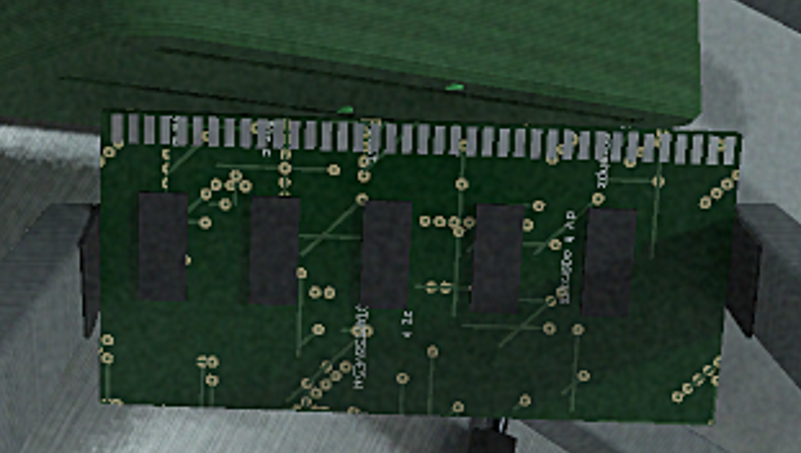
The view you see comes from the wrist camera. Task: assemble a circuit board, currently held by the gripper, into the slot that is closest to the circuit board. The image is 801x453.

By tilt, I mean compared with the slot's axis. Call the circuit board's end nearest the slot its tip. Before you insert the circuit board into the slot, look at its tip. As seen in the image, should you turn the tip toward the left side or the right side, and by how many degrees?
The left side, 3.5 degrees
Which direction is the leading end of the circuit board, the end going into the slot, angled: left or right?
right
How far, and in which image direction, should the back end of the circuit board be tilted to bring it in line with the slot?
3.5° to the right
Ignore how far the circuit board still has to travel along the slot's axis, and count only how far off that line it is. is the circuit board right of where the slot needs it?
no
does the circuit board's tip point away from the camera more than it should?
no
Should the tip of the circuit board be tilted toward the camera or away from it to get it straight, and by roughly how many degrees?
Away from the camera, 18.1°
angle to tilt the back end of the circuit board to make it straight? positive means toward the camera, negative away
+18.1°
